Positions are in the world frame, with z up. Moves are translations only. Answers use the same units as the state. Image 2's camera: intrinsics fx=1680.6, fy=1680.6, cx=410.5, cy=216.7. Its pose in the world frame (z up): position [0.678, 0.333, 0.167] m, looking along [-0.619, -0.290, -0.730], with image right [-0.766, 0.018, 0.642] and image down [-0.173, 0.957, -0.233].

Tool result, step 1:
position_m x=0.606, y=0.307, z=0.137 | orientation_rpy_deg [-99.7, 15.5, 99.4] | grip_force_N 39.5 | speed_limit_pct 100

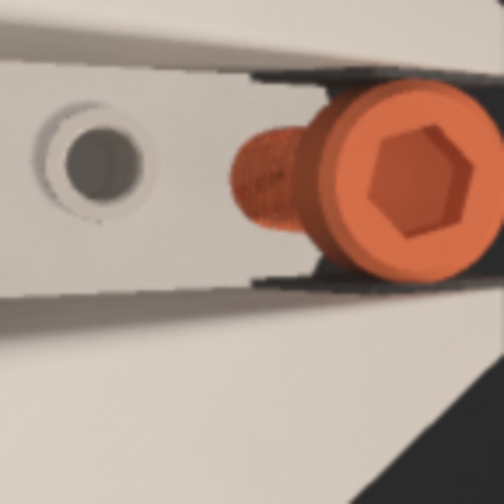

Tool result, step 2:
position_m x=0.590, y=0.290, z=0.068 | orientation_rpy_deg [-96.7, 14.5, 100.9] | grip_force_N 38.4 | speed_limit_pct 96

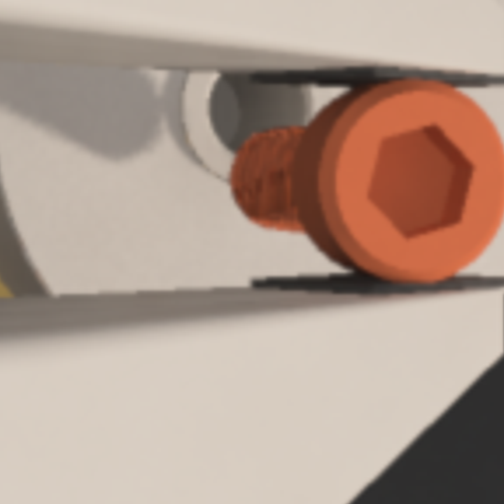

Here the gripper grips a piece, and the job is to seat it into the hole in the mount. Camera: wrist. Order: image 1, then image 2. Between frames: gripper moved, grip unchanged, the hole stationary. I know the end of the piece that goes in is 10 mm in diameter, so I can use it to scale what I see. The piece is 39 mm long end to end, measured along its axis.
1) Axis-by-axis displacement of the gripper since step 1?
x=-0.016, y=-0.017, z=-0.069
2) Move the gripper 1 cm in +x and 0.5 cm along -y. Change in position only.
x=0.010, y=-0.005, z=0.000
